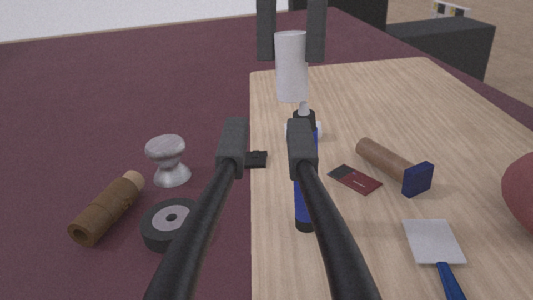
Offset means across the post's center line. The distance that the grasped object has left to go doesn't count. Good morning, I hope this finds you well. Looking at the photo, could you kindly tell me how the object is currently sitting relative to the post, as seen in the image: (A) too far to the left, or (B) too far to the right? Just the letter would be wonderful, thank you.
A
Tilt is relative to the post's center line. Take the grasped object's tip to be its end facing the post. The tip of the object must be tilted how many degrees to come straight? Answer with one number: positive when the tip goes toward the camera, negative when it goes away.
-5.2°
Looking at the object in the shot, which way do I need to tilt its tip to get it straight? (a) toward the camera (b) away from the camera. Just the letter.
b
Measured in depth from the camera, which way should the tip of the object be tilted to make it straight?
Away from the camera
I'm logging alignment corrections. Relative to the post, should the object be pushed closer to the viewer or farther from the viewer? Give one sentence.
It should be pushed farther from the viewer.
